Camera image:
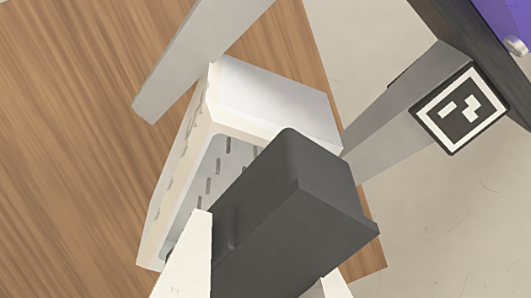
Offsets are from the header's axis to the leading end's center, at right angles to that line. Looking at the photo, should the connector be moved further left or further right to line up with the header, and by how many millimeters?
Further left, 7.0 mm

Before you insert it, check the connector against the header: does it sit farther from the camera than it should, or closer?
Closer

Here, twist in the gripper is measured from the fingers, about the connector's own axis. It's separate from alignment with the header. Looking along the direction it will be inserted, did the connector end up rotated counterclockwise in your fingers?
No

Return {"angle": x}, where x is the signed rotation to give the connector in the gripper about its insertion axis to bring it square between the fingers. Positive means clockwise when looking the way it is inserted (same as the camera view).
{"angle": -12}

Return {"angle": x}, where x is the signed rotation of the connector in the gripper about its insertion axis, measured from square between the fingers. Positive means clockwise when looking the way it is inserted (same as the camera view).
{"angle": 12}

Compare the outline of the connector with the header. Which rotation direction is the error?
Clockwise

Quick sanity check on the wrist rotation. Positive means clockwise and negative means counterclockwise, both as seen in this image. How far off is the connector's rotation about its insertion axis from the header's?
13°

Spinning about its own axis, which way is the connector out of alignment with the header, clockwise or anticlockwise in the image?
It's out clockwise.
